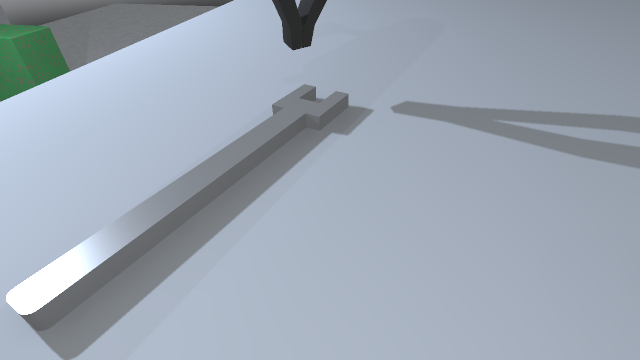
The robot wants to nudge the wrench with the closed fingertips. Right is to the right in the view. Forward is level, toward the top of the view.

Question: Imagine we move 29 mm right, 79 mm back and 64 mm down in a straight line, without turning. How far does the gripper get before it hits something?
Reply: About 51 mm
